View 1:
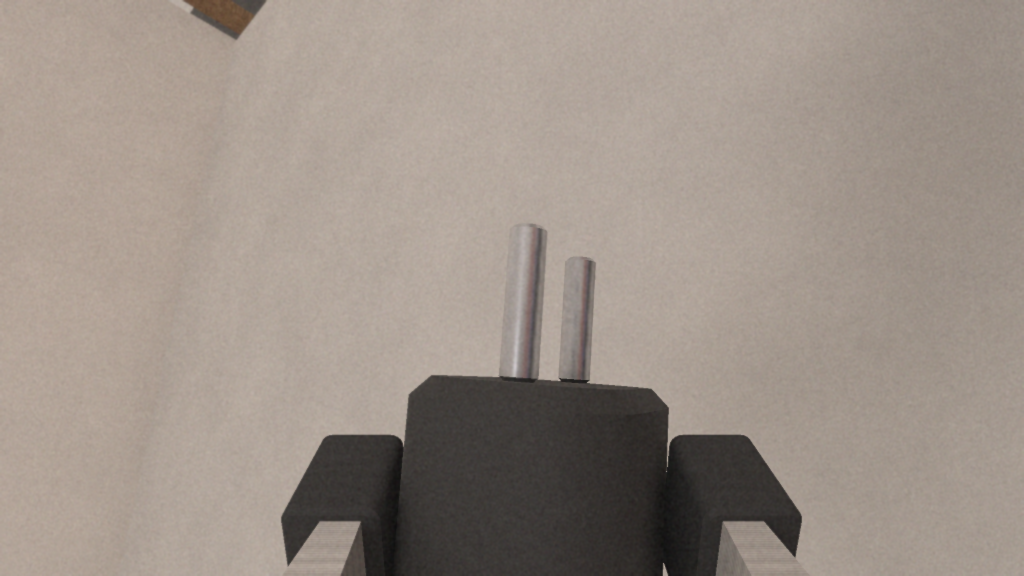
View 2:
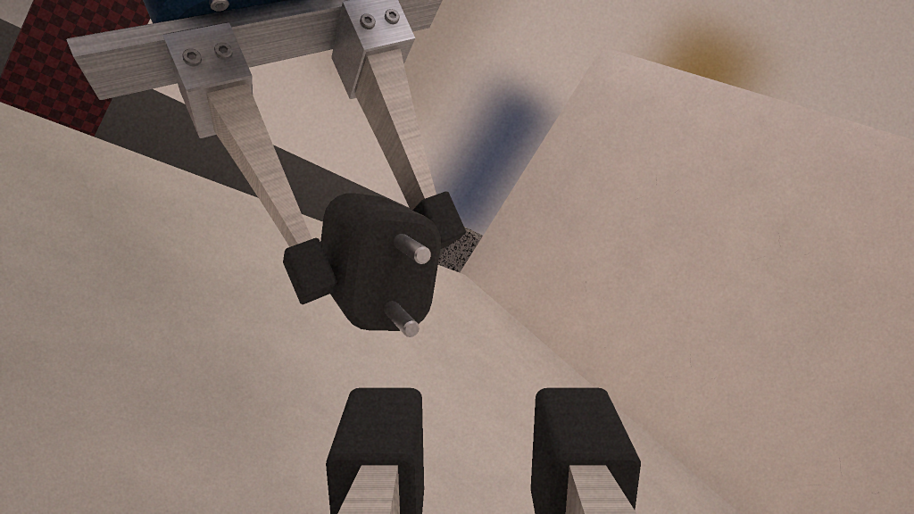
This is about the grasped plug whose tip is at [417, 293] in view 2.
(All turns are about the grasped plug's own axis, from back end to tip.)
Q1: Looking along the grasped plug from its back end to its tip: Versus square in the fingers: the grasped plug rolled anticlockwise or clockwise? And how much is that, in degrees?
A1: 24 degrees anticlockwise

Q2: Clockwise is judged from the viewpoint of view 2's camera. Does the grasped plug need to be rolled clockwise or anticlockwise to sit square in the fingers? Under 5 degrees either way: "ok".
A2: anticlockwise

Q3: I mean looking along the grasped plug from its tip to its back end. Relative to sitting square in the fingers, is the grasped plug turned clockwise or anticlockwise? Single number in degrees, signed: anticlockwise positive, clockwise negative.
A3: -24
